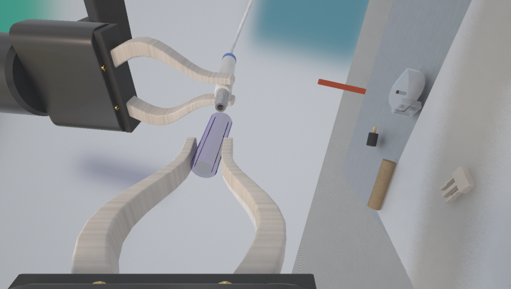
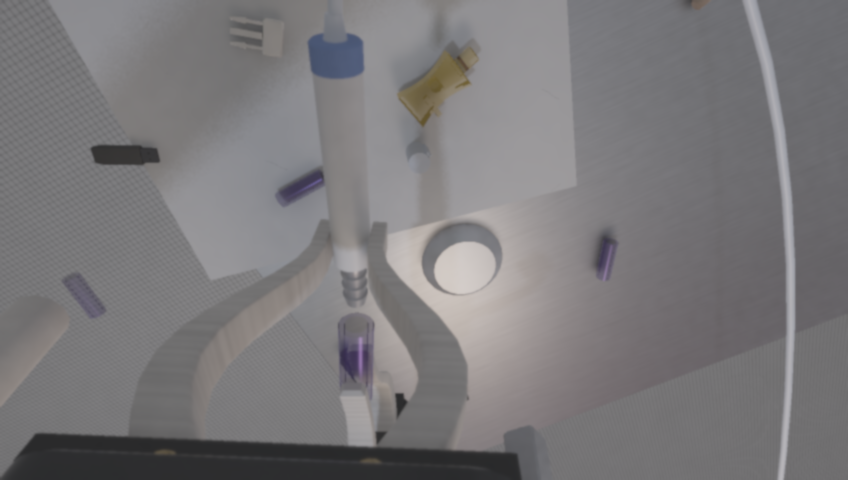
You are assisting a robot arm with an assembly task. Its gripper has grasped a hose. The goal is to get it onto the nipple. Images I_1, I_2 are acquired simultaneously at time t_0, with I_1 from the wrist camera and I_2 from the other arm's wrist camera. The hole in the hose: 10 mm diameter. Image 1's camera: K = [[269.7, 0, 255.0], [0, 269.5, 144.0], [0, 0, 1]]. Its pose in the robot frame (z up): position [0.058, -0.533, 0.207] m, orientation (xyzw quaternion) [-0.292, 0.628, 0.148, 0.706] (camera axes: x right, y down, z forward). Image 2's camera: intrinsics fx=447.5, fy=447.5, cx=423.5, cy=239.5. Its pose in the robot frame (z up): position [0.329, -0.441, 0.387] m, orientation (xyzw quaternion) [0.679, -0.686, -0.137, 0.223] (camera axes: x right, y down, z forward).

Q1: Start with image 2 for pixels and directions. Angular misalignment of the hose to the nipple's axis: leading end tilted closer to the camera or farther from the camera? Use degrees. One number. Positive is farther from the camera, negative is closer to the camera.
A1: 6.7
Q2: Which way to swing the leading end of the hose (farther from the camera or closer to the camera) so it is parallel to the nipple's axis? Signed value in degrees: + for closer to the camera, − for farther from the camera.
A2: 6.7
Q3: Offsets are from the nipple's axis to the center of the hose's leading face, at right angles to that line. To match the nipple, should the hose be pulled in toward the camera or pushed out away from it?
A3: Pulled in
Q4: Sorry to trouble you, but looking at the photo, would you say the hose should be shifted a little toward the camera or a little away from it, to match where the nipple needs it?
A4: toward
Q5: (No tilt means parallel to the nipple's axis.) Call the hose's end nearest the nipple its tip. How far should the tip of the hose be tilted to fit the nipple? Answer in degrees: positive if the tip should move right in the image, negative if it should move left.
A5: -3.4°
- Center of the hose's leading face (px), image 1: (221, 121)
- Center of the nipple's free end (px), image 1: (220, 107)
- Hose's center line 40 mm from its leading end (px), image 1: (205, 162)
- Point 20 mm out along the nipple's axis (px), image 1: (217, 122)
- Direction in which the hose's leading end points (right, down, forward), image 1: [0.12, -0.63, 0.77]
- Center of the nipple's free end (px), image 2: (356, 300)
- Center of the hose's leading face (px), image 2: (356, 324)
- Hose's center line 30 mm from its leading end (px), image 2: (356, 373)
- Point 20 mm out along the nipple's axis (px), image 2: (358, 333)
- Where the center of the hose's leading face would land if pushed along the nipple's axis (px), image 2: (353, 296)
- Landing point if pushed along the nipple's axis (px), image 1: (223, 108)
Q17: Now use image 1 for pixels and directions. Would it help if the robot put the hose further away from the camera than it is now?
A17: No
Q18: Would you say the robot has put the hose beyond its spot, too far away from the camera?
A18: Yes
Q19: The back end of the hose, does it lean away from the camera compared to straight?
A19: Yes
